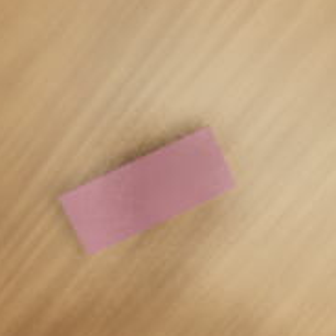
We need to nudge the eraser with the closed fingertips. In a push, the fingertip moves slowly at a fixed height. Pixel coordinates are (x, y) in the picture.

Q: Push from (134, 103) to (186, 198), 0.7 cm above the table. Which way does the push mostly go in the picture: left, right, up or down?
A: down

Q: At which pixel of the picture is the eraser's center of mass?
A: (148, 190)

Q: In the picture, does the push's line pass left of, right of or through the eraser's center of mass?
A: Right of it

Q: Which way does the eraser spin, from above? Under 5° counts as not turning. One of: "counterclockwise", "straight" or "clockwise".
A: clockwise
